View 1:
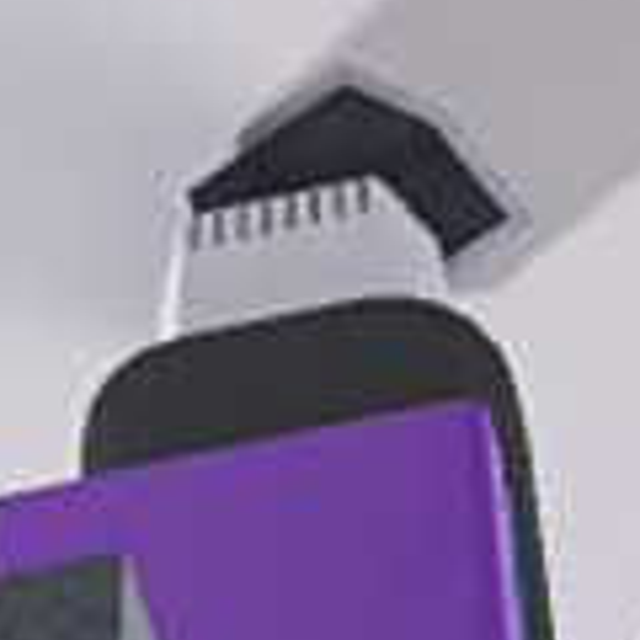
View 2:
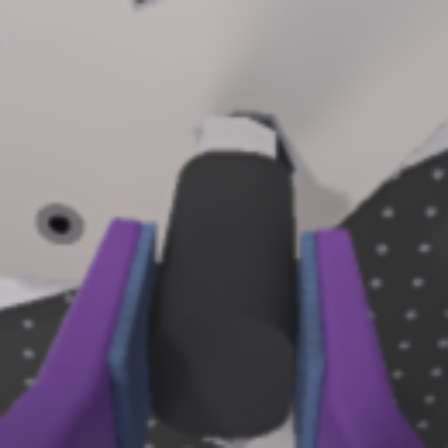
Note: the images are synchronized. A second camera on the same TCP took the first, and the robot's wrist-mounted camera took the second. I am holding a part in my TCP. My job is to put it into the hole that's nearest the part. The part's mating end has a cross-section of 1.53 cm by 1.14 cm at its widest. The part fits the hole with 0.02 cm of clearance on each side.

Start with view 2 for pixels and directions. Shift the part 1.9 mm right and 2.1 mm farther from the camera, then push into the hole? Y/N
No. Swing the part's rear end 5 deg right and 4 deg closer to the camera, pivoting on its tip. Roll it 25 deg counterclockwise, as seen from its rear end. Then make that move, and slide it straight in.
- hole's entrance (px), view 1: (331, 215)
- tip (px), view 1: (303, 285)
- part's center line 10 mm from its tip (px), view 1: (305, 380)
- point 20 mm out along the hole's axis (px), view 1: (306, 387)
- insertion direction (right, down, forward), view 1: [0.07, -0.46, 0.89]
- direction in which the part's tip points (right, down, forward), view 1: [-0.02, -0.51, 0.86]
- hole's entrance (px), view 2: (251, 157)
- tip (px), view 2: (239, 157)
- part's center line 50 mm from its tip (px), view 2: (221, 365)
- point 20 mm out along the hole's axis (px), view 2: (257, 215)
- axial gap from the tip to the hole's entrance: 3.6 mm
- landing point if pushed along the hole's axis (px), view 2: (238, 148)
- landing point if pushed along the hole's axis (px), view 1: (307, 255)
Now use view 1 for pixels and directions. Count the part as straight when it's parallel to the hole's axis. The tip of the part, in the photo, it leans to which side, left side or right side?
left
